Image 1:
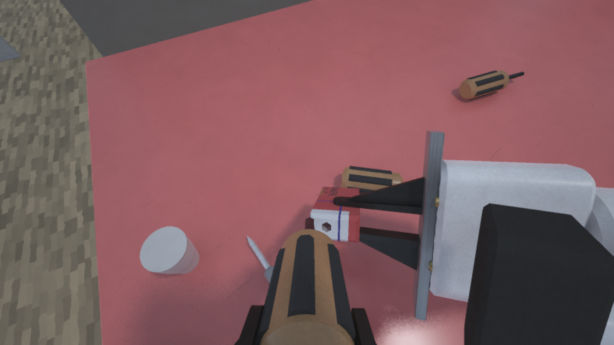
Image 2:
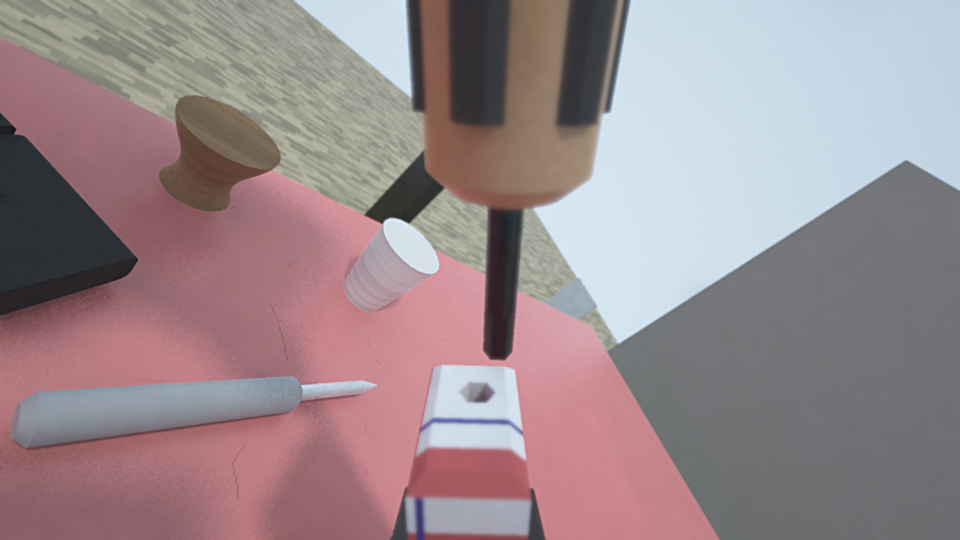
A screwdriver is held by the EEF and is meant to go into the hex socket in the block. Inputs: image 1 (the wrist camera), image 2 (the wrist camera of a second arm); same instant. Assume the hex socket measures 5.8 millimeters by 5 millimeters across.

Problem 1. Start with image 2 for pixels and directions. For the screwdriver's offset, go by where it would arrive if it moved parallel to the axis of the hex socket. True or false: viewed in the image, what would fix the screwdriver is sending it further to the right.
False
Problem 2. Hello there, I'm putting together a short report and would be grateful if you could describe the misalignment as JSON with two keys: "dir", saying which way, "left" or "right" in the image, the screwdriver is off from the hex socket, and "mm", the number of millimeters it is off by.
{"dir": "right", "mm": 3}
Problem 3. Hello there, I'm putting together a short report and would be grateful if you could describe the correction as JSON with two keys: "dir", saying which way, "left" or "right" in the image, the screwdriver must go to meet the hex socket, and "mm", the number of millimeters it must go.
{"dir": "left", "mm": 3}
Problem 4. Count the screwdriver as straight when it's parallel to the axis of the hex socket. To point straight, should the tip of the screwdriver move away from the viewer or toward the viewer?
toward
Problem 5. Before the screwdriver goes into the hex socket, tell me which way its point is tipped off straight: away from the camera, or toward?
Away
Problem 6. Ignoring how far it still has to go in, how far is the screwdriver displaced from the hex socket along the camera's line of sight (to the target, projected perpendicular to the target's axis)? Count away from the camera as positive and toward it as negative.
+9 mm
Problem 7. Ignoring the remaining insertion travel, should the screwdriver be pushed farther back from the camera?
No.
